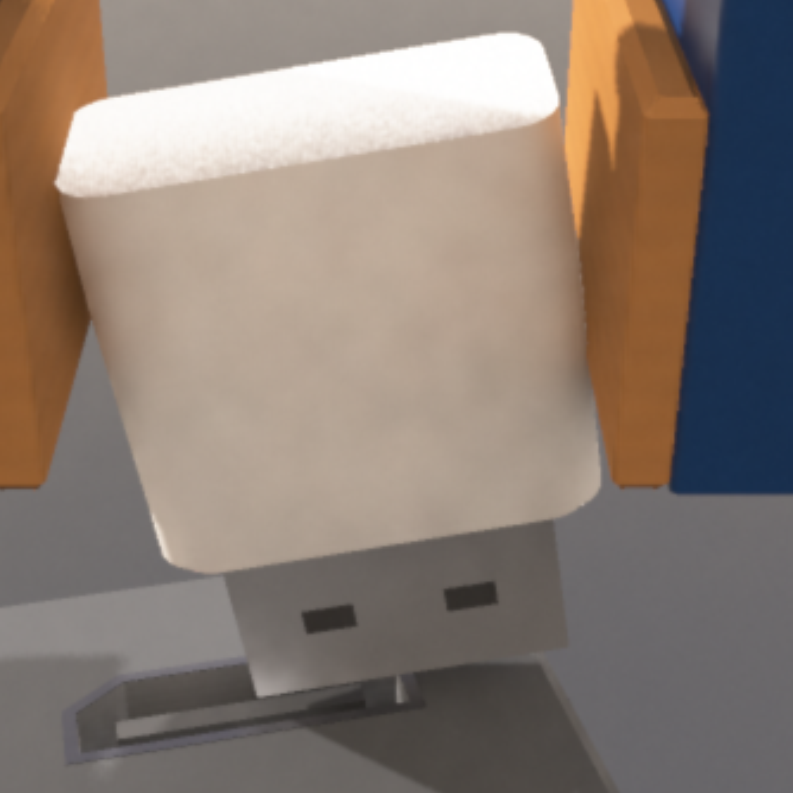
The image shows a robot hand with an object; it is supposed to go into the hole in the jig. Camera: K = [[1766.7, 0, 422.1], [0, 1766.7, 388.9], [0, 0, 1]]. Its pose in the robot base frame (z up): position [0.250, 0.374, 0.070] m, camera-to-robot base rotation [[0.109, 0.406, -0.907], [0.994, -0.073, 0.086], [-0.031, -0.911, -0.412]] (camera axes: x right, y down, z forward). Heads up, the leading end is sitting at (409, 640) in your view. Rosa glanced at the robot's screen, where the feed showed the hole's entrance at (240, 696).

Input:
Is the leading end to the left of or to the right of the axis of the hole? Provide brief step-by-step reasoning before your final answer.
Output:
Leading end at (409, 640), hole at (240, 696)
Gap along the axis ≈ 1.6 mm
Pushed straight in, it lands at (411, 670)
Its miss has a component of 172.2 px to the right
Scale that way ≈ 22.07 px/mm
Offset = 172.2 / 22.07 = 7.8 mm
So: right
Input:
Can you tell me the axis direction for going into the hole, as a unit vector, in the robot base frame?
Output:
[0.00, 0.00, -1.00]
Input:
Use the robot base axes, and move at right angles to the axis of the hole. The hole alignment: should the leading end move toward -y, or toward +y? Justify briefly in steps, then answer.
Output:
Move to the right ≈ -7.8 mm, along [0.02, 1.00, 0.00]
Move further from the camera ≈ -1.0 mm, along [-1.00, 0.02, 0.00]
y: -7.8 × 1.0 + -1.0 × 0.02 = -7.8 mm
So: -y
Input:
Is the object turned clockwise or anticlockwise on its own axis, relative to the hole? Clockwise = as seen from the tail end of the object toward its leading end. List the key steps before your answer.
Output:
Across its leading end, its midline runs from (257, 664) to (562, 615)
Matched to the hole, that would run from (260, 682) to (556, 599)
So it's rolled about 9° clockwise
So: clockwise
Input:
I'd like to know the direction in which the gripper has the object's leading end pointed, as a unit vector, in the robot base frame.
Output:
[-0.21, 0.13, -0.97]
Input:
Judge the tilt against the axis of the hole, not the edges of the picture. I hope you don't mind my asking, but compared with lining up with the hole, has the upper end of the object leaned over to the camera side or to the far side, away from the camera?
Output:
Camera side
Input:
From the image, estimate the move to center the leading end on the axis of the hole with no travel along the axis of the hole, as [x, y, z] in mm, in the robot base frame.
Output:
[0.9, -7.8, 0.0]
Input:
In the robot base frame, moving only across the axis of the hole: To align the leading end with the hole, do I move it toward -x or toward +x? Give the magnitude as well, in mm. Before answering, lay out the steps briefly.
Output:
Move to the right ≈ -7.8 mm, along [0.02, 1.00, 0.00]
Move further from the camera ≈ -1.0 mm, along [-1.00, 0.02, 0.00]
x: -7.8 × 0.02 + -1.0 × -1.0 = 0.8 mm
So: +x, 0.8 mm
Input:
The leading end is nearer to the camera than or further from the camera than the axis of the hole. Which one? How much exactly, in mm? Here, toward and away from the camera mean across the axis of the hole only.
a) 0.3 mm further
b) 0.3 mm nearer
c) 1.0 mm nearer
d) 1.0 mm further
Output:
d
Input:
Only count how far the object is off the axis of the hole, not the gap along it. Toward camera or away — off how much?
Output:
1.0 mm away from the camera.
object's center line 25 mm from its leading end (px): (314, 165)
